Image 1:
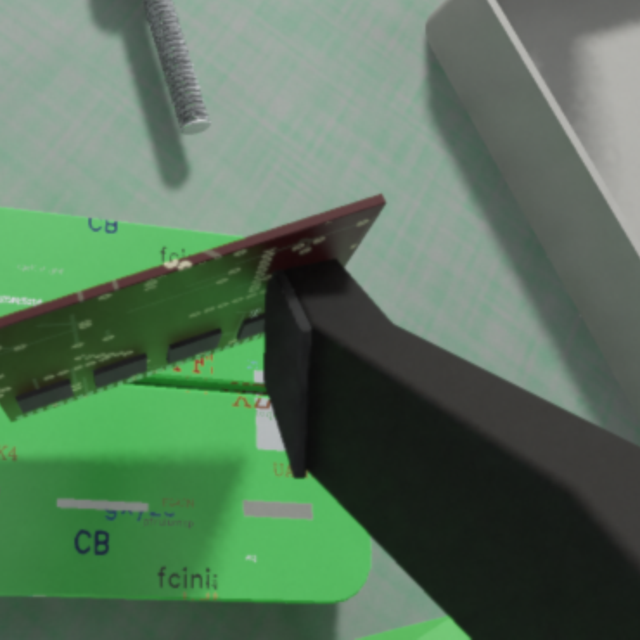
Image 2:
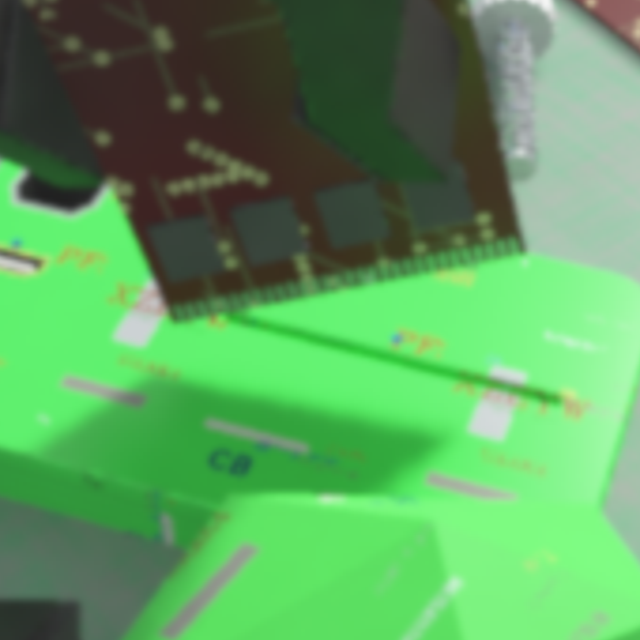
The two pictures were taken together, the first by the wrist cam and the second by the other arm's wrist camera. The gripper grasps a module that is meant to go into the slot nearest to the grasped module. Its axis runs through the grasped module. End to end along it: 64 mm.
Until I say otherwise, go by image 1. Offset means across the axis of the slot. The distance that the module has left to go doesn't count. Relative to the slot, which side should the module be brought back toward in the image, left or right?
Right
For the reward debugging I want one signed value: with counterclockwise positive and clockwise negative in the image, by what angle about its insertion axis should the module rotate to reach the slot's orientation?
-20°
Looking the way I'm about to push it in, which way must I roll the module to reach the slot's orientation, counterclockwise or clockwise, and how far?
Clockwise, 20°.
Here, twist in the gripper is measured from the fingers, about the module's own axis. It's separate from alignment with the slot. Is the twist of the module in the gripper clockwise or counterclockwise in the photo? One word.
counterclockwise
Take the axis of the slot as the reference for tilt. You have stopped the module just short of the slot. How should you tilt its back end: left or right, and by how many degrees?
Right, 16°
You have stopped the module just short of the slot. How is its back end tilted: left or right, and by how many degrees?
Left, 16°
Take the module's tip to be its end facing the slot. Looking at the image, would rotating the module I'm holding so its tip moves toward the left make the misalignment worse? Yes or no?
No
